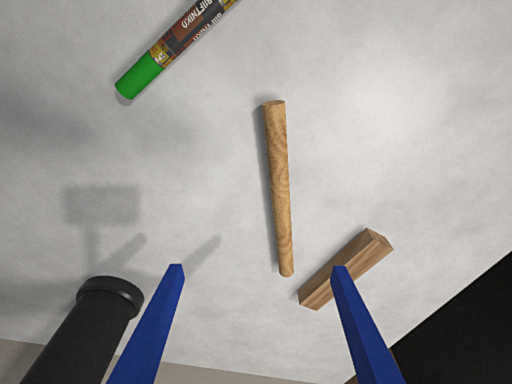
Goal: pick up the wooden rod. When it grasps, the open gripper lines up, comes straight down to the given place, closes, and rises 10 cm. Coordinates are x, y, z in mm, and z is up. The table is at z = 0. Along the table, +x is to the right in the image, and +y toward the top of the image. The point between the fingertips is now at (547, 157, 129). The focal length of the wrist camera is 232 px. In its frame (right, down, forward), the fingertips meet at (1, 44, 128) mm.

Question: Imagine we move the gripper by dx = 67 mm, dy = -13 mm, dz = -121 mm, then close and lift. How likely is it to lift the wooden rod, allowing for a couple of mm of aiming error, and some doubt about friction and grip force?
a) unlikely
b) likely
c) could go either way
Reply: a

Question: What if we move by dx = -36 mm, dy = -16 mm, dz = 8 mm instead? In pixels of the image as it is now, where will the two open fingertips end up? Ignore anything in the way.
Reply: (119, 300) and (265, 302)

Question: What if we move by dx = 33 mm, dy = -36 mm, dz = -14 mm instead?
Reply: (245, 289) and (365, 290)

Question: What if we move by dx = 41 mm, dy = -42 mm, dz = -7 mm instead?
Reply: (257, 303) and (379, 305)
